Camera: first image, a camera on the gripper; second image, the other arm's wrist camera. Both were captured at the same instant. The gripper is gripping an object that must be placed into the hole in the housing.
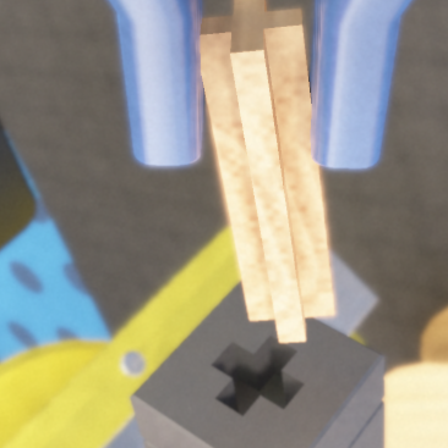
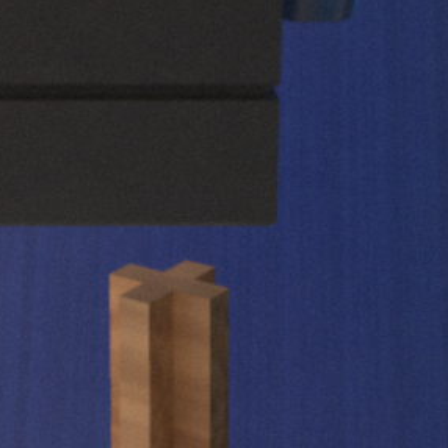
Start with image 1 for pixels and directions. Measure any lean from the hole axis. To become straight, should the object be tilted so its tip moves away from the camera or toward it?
It should be tilted so its tip moves away from the camera.

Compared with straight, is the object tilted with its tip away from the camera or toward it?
It's tilted with its tip toward the camera.

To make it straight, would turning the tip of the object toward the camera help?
No

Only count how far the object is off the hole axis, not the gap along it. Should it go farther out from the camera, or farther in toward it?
Farther in toward the camera, 1.2 mm.

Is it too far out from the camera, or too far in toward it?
Too far out from the camera, 1.2 mm.

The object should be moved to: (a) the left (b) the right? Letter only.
a

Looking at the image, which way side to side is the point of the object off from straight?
Right

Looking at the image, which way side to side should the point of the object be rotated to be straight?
Left
